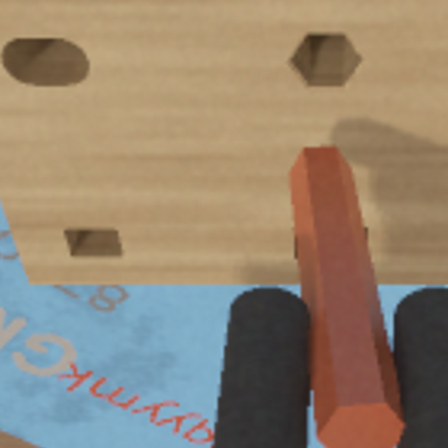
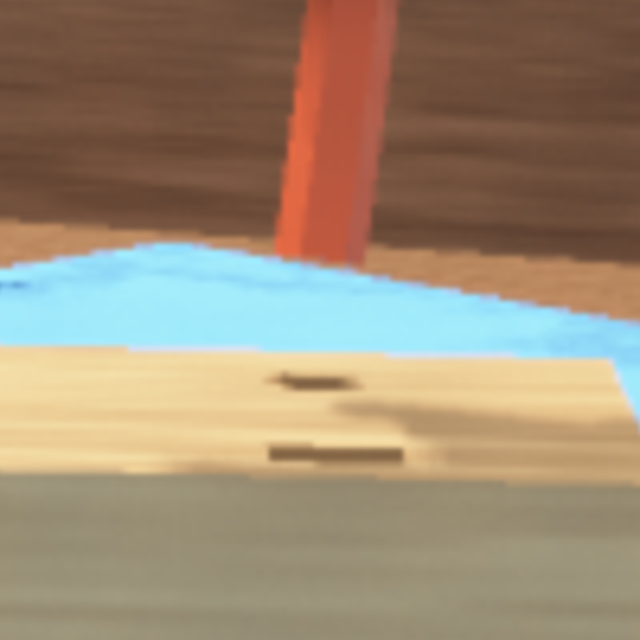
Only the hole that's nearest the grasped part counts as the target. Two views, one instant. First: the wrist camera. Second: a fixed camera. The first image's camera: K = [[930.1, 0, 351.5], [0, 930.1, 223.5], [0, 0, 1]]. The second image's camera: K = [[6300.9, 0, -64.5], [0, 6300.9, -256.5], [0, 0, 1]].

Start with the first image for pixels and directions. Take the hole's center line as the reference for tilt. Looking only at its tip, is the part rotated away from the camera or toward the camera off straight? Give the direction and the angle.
Away from the camera, 10°
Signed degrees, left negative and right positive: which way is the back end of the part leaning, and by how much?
+6°
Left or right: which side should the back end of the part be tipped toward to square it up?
Left
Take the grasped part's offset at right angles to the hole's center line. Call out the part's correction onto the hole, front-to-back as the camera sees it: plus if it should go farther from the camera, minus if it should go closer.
-7.9 mm
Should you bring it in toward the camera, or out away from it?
In toward the camera
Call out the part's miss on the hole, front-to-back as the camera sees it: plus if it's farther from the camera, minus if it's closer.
+7.9 mm
